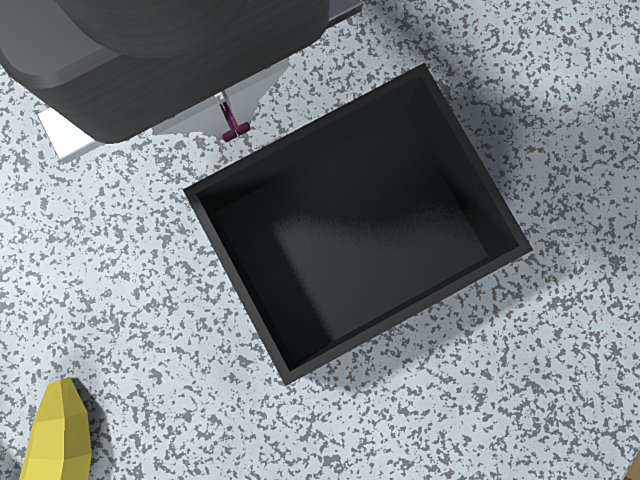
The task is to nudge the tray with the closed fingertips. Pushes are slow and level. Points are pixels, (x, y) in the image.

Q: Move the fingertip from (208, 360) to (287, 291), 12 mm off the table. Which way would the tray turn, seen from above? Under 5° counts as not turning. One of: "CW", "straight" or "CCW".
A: straight
